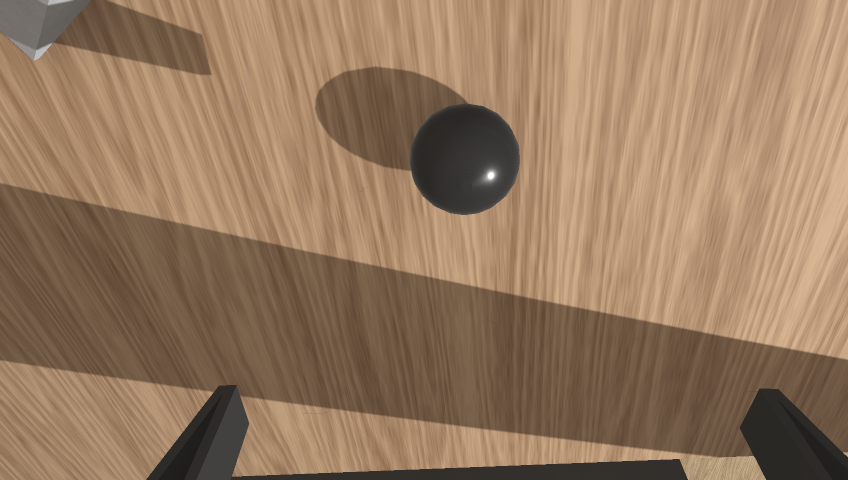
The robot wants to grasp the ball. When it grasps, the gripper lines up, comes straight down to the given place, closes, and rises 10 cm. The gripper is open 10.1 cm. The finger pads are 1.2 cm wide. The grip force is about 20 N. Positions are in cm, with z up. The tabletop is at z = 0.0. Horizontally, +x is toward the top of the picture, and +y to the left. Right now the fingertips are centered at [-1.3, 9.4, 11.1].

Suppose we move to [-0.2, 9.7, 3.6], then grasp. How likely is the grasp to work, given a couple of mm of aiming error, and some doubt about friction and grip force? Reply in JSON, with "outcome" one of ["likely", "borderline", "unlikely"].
{"outcome": "unlikely"}

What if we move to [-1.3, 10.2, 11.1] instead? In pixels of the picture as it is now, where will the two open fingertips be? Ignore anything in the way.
[208, 404] and [712, 408]

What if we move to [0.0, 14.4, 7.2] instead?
[85, 240] and [486, 239]

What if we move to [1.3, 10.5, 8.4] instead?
[208, 224] and [678, 223]

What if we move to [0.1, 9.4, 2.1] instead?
[319, 152] and [629, 150]
